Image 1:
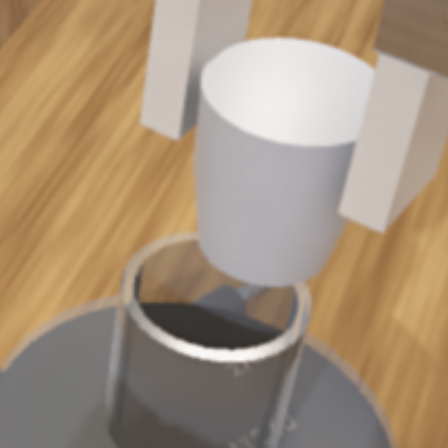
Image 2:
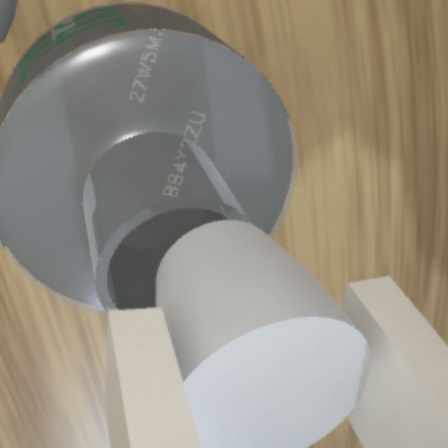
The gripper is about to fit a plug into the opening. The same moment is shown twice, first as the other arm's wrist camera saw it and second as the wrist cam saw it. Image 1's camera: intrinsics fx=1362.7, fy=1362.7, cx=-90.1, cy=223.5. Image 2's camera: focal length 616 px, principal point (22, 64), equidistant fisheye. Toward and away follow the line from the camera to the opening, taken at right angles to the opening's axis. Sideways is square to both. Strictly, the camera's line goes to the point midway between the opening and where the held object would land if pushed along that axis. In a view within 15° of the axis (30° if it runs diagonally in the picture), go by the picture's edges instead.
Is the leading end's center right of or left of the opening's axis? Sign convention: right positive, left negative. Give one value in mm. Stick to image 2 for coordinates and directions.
5.6
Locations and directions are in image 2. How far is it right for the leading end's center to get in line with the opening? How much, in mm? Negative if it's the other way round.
-5.6
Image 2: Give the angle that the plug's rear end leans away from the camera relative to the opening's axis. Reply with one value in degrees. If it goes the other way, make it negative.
0
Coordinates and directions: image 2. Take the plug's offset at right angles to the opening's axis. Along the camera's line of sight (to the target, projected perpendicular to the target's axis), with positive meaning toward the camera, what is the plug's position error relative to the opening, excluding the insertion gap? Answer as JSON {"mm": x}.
{"mm": 3.5}
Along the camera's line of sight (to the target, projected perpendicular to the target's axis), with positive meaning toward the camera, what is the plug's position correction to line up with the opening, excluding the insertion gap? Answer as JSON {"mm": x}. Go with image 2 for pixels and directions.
{"mm": -3.5}
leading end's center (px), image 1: (262, 242)
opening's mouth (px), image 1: (215, 292)
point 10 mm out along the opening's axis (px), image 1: (224, 245)
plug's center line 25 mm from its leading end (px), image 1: (291, 112)
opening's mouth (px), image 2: (180, 272)
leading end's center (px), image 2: (217, 274)
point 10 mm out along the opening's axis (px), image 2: (192, 306)
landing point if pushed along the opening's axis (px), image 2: (203, 245)
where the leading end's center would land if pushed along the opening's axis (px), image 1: (253, 285)
